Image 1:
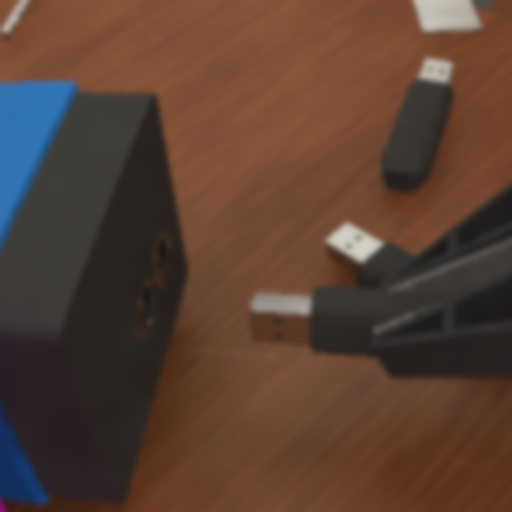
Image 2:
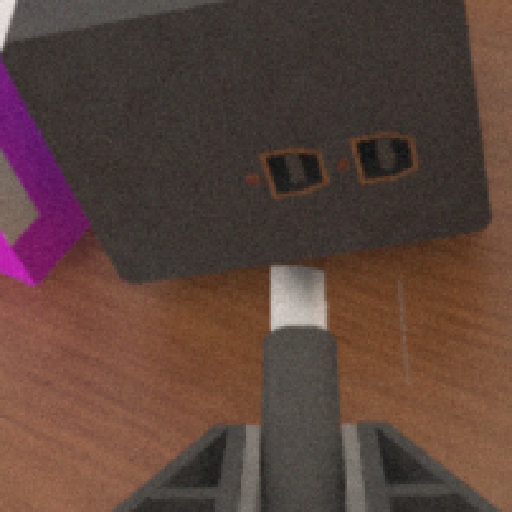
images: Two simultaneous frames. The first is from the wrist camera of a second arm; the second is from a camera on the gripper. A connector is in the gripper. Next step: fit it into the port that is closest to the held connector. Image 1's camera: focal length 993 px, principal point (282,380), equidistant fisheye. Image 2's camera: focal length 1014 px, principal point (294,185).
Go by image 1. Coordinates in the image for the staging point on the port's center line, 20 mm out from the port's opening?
(242,314)

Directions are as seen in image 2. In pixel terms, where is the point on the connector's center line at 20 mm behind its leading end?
(300,404)

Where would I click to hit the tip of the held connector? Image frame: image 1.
(253,314)

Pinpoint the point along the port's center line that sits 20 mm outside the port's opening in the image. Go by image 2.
(296,270)

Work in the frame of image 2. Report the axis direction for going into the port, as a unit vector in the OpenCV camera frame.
[-0.01, -0.72, 0.70]

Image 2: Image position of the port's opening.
(295,171)

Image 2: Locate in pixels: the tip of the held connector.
(298,282)

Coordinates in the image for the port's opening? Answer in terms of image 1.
(146,307)

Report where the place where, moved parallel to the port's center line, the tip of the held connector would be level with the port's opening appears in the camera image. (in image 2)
(296,171)

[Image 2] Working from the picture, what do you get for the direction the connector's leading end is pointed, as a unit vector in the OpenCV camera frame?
[-0.01, -0.72, 0.70]

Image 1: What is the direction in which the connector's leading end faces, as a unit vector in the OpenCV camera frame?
[-0.99, -0.08, 0.13]

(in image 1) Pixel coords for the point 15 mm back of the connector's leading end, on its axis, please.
(327,320)

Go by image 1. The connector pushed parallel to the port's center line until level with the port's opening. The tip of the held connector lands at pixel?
(146,306)

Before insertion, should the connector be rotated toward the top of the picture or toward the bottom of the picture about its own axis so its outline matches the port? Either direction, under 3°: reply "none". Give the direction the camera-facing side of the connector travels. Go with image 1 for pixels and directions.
down

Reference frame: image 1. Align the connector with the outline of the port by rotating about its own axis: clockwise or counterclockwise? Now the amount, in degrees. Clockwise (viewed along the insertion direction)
11.8° counterclockwise
